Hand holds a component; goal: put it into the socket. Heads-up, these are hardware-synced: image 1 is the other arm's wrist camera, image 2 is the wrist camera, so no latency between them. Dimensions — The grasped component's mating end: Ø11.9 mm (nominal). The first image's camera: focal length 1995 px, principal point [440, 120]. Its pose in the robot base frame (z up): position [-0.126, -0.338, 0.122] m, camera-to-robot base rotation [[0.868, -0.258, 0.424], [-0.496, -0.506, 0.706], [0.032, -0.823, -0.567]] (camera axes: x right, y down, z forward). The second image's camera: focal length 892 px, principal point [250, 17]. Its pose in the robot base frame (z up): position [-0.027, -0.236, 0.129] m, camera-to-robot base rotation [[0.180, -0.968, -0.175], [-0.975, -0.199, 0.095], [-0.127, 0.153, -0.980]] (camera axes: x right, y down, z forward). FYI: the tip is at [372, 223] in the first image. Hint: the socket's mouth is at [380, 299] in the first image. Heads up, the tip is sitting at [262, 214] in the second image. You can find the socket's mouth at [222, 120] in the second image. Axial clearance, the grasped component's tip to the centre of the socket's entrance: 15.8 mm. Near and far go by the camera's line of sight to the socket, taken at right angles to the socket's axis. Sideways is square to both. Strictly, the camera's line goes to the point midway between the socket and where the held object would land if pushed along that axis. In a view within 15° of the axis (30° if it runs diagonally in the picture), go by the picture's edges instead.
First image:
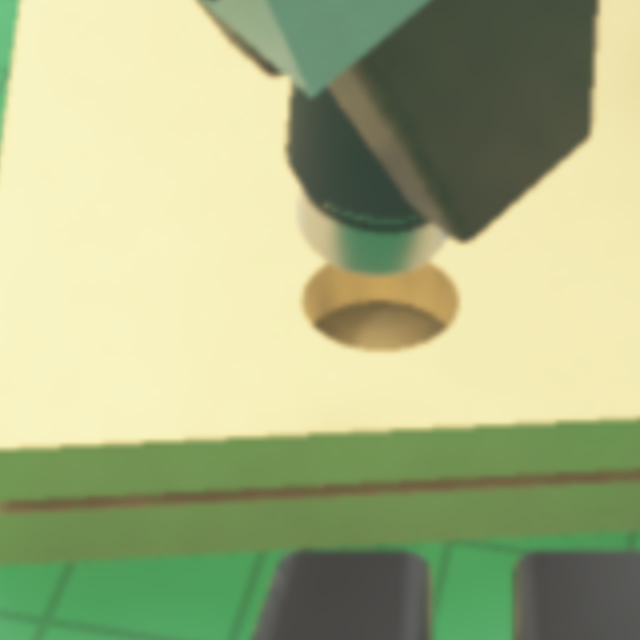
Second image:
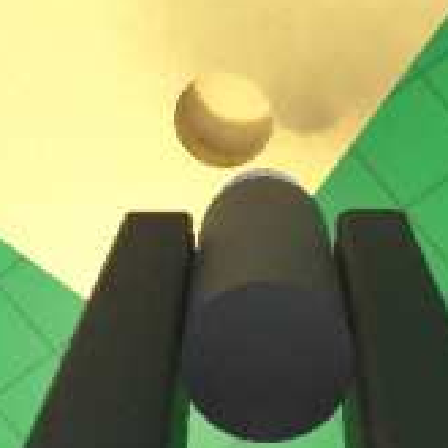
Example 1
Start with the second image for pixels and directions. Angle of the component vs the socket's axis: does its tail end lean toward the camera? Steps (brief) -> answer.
Tip at [262, 214]
30 mm back along its center line: [266, 345]
If it were straight, that would be at [222, 344]
The difference has a component of 15.8 px toward the camera
At about 10.72 px/mm, that's 15.8 / 10.72 = 1.5 mm
Its tail end leans asin(1.5 / 30) = 3° that way, so its tip points away from the camera
Answer: Yes

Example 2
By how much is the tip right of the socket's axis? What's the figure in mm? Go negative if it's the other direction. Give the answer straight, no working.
9.4

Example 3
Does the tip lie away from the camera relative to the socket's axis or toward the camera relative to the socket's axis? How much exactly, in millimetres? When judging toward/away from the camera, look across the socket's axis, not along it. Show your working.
The second image: tip at [262, 214], socket at [222, 120]
The first image: tip at [372, 223], socket at [380, 299]
Let g be the gap along the axis, d the offset away from the second image's camera, and s the offset to the right in the second image
s ≈ 9.4 mm
In the second image it looks 7.2 mm out along the axis: 0.31 g + 0.94 d - 0.12 s = 7.2
In the first image it looks 5.8 mm out along the axis: 0.77 g - 0.19 d - 0.61 s = 5.8
Solving: g = 15.9 mm, d = 3.6 mm
Answer: Away, 3.6 mm

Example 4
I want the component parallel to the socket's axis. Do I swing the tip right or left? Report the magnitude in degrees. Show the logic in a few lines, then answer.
Tip at [262, 214]
30 mm back along its center line: [266, 345]
If it were straight, that would be at [222, 344]
The difference has a component of 40.5 px right
At about 11.77 px/mm, that's 40.5 / 11.77 = 3.4 mm
Its tail end leans asin(3.4 / 30) = 7° that way, so its tip points left
Answer: Right, 7°
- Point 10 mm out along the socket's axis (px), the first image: [382, 205]
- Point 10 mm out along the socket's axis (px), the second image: [210, 141]
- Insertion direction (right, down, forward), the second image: [0.13, -0.15, 0.98]
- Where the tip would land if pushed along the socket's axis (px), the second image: [275, 171]
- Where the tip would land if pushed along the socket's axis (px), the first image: [370, 378]

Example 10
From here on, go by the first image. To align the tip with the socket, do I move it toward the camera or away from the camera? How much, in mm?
Away, 10.0 mm
